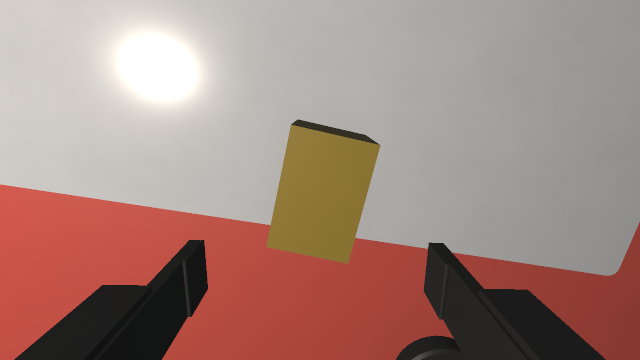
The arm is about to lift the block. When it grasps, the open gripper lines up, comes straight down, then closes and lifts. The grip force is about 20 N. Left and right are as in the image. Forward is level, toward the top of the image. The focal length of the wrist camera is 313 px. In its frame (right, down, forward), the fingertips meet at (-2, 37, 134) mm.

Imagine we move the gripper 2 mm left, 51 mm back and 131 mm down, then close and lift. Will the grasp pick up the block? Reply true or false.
false
